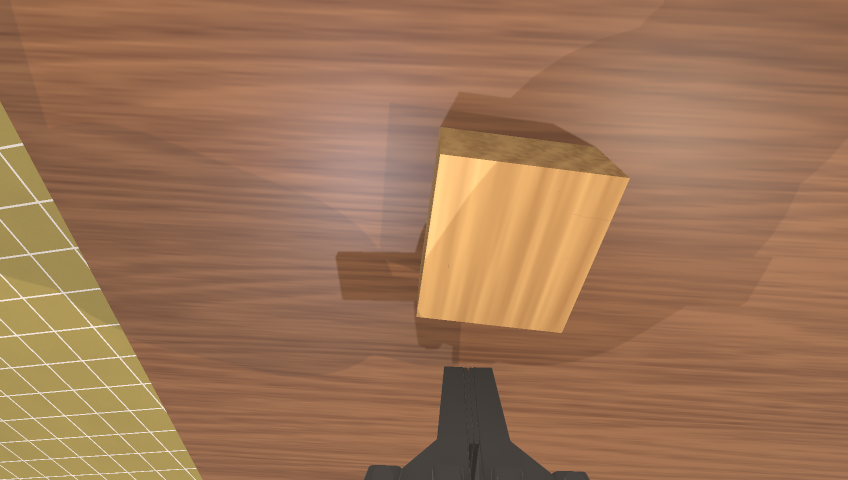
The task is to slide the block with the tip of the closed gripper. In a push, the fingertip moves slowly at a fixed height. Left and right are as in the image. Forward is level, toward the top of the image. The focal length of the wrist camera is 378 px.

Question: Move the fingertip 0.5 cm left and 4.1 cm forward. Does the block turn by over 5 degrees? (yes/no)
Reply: yes

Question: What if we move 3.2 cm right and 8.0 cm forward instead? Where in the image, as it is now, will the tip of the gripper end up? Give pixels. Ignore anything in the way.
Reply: [650, 141]

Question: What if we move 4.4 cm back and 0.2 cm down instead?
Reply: [459, 457]
